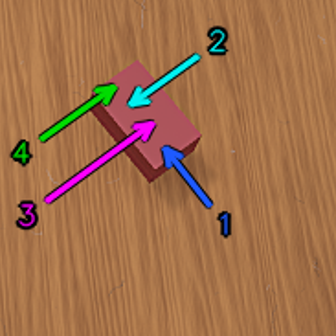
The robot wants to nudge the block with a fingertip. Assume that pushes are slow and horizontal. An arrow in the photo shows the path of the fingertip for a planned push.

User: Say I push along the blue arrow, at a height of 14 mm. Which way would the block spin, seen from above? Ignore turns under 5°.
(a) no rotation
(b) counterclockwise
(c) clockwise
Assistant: a
